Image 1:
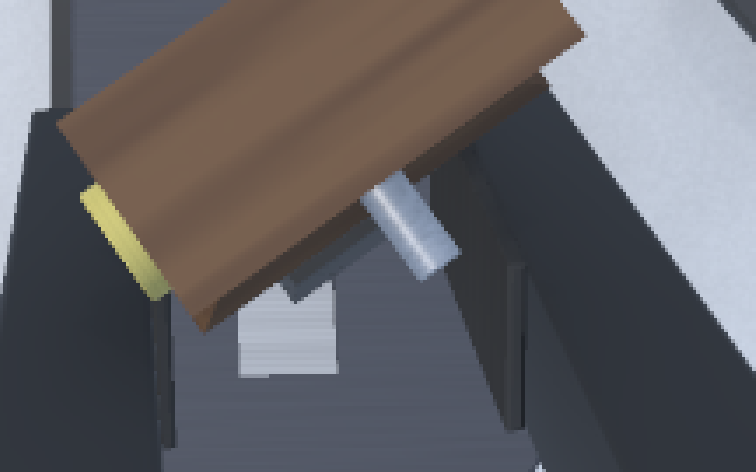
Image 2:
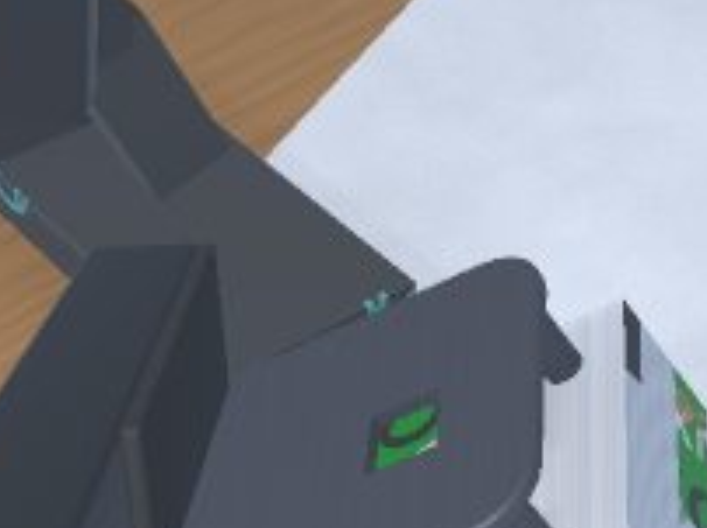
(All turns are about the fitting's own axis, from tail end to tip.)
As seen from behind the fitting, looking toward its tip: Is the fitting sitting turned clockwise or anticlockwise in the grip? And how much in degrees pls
anticlockwise, 32 degrees
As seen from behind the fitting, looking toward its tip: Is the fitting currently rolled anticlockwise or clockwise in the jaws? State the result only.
anticlockwise
